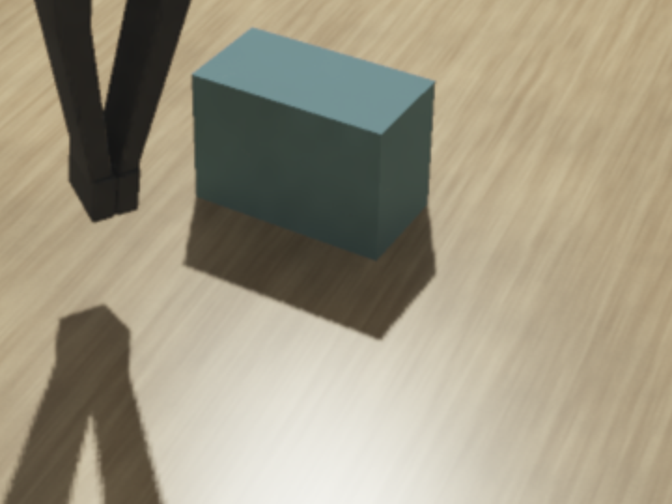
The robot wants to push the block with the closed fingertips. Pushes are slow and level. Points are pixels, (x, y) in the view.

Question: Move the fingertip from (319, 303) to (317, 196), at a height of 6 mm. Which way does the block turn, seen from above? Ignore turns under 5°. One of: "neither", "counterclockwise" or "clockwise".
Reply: counterclockwise
